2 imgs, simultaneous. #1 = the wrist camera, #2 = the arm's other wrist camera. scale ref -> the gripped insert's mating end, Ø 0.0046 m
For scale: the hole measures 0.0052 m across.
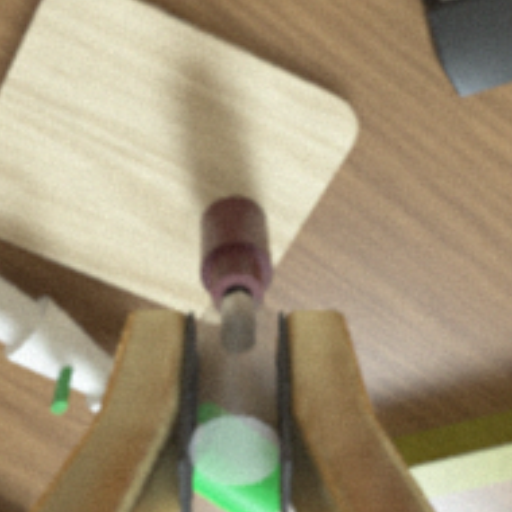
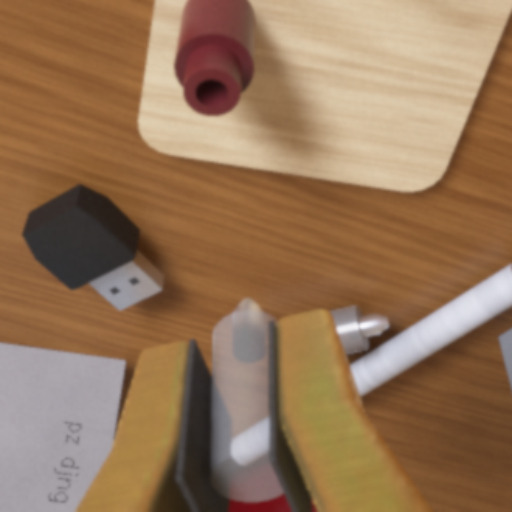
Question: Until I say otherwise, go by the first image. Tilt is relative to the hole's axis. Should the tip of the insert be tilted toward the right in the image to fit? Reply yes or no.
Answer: no

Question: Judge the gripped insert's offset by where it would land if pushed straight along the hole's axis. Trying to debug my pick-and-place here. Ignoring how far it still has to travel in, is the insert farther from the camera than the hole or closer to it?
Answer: Closer

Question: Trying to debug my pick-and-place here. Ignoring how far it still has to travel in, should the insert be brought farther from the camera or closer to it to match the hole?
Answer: Farther
